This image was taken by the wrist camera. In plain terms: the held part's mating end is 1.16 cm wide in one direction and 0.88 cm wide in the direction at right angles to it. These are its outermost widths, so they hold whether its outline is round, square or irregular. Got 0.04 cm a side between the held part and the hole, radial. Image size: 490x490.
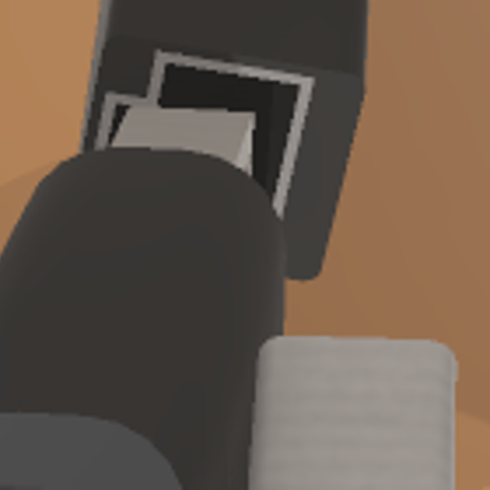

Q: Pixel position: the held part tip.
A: x=189, y=213
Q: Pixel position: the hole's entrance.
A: x=214, y=160
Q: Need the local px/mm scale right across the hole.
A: 18.4
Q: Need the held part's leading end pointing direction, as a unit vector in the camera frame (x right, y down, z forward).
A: [0.07, -0.10, 0.99]
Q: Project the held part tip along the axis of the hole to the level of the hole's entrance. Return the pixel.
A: x=194, y=163
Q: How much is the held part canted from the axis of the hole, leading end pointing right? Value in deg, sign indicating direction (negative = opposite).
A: 5
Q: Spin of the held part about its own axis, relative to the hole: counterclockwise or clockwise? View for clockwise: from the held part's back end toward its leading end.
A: Counterclockwise
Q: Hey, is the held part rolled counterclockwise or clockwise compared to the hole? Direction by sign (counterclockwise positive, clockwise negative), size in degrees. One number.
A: 10
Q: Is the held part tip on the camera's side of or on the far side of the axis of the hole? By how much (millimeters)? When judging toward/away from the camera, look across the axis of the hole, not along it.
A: 0 mm
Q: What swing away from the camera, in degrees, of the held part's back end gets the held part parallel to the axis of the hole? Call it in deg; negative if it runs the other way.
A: 22
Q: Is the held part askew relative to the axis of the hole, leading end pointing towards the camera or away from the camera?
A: Away
